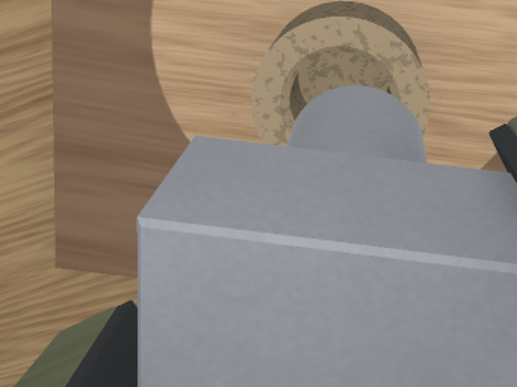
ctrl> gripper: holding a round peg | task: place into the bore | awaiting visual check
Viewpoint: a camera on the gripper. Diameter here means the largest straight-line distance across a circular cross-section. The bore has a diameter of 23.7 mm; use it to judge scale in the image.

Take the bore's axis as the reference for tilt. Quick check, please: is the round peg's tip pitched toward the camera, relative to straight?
Yes

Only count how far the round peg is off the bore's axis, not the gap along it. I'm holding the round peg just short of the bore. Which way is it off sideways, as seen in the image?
Right.

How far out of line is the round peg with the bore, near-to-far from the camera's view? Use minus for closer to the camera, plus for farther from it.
-3 mm

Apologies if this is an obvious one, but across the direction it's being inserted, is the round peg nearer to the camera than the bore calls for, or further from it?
nearer

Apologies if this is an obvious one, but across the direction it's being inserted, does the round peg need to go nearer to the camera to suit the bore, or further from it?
further
